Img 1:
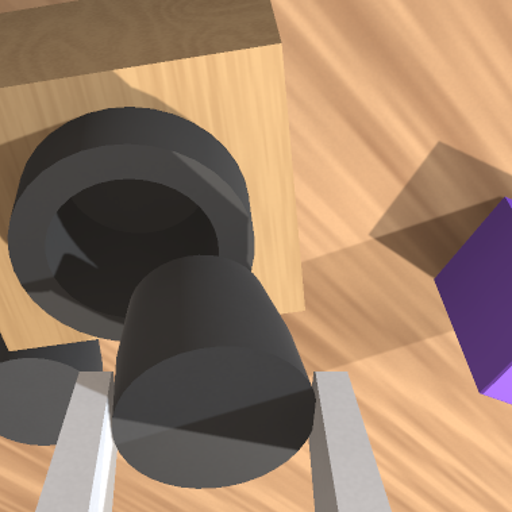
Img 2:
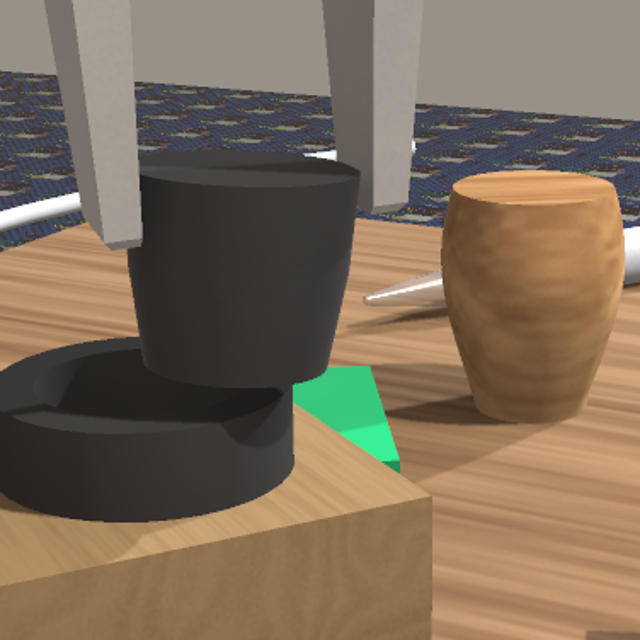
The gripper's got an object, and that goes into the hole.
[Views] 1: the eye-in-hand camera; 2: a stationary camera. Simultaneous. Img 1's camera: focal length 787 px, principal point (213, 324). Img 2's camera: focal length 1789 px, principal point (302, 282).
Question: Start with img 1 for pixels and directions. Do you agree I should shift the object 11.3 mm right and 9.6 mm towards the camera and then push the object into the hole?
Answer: No. That move goes the wrong way. Tilt the object's back end 4° left and 2° away from the camera, pivoting on its leading end. Shift the object 11.3 mm left and 9.6 mm towards the camera. Then slide it straight in.
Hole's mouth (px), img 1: (132, 253)
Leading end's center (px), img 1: (197, 312)
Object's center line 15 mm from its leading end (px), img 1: (207, 370)
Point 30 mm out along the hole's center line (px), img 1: (126, 380)
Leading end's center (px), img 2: (235, 363)
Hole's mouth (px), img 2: (141, 381)
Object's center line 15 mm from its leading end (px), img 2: (239, 253)
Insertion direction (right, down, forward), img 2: [0.02, 0.96, 0.27]
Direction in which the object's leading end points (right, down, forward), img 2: [-0.04, 0.98, 0.21]
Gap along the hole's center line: 4.4 mm
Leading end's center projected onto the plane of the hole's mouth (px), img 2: (236, 394)
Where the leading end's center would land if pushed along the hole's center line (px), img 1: (197, 296)
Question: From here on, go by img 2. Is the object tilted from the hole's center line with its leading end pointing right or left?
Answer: Left
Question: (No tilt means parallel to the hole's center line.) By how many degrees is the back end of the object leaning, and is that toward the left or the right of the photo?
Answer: 3°, toward the right.
